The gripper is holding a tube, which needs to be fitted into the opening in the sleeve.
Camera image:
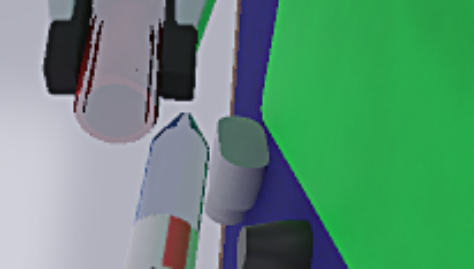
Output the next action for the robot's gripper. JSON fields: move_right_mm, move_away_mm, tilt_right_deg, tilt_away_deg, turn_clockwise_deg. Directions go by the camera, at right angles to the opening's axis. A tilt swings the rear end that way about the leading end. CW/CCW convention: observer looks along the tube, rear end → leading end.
{"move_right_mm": -13.2, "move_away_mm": 0.8, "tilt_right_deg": 5, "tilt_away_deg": -2, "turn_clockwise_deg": 0}
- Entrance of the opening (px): (115, 111)
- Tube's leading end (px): (185, 117)
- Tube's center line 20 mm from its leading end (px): (173, 189)
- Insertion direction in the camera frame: [0.05, -0.70, 0.71]
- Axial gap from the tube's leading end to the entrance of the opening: 0.14 cm
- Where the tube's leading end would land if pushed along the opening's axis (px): (185, 113)
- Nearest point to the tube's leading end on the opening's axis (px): (115, 115)
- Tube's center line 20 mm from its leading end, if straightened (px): (184, 187)
